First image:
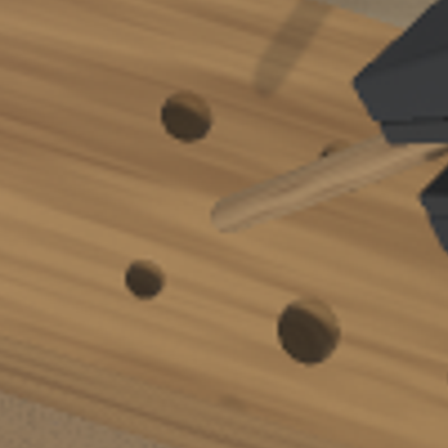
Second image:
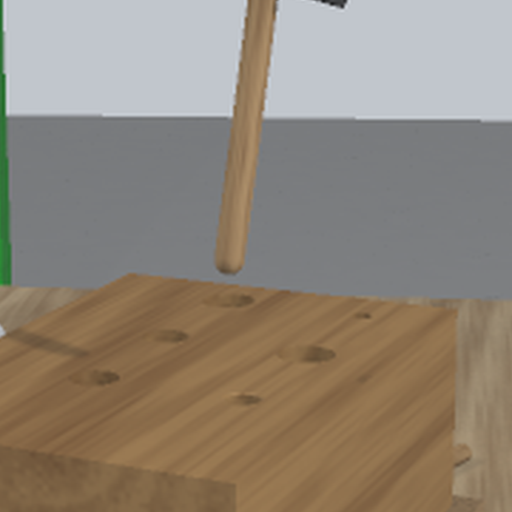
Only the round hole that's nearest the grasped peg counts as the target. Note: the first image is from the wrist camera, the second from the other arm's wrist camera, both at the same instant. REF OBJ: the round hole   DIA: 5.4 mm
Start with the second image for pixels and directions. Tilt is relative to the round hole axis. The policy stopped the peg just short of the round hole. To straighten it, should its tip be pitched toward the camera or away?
Its tip should be pitched away from the camera.

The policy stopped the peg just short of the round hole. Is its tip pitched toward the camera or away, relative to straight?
Its tip is pitched toward the camera.

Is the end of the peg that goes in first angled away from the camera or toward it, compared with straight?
toward

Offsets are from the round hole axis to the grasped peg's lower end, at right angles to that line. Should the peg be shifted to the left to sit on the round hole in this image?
No

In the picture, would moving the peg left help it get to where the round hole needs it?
No

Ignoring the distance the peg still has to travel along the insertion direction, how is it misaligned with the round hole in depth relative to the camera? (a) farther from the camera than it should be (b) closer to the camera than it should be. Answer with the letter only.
a

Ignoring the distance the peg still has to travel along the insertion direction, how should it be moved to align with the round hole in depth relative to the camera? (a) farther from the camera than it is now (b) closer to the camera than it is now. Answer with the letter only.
b

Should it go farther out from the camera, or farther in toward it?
Farther in toward the camera, 6.1 mm.

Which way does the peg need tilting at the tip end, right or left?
Right

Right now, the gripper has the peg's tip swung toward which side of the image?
Left
